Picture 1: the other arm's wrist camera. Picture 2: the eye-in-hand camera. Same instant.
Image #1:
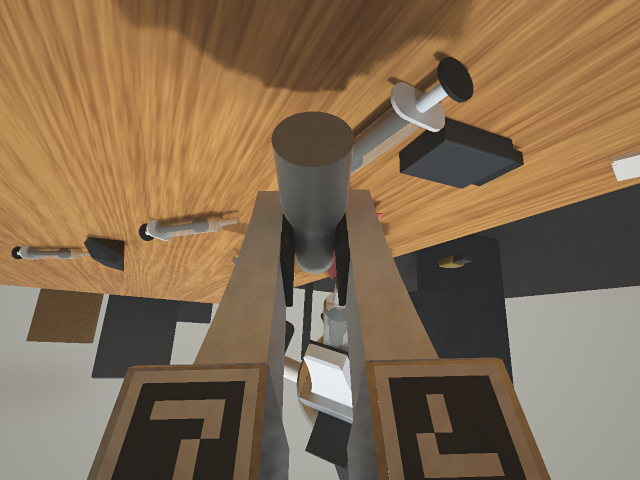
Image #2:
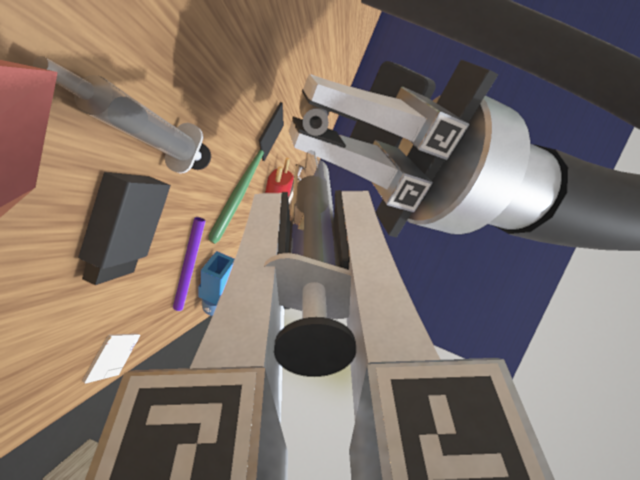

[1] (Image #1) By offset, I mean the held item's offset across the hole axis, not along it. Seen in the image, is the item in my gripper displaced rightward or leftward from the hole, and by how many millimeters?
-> Rightward, 8.3 mm

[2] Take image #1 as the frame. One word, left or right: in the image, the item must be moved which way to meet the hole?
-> left
